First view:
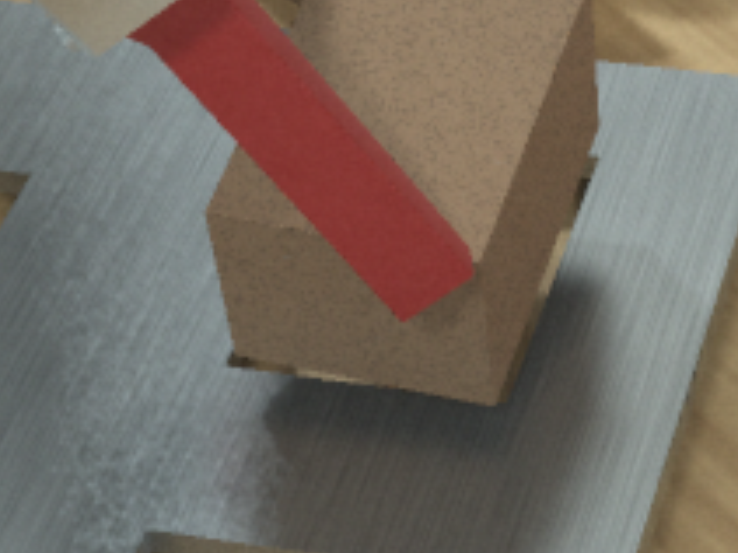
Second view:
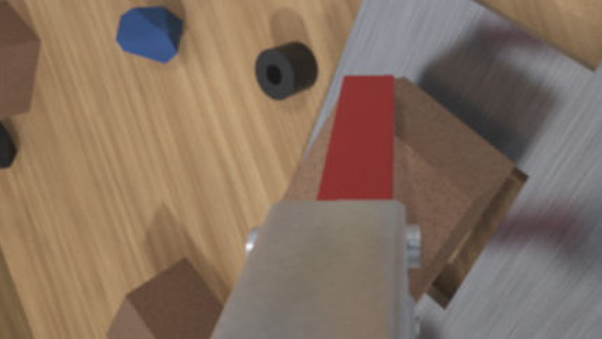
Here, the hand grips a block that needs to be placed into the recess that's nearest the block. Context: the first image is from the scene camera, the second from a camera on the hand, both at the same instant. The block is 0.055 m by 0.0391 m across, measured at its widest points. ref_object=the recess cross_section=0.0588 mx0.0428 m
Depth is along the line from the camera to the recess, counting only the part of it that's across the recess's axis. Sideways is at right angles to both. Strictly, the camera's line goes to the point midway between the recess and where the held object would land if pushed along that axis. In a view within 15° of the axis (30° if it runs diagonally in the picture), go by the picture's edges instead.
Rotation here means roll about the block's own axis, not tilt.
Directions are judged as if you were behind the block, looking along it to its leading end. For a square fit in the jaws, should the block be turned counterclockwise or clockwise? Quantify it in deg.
23 deg counterclockwise
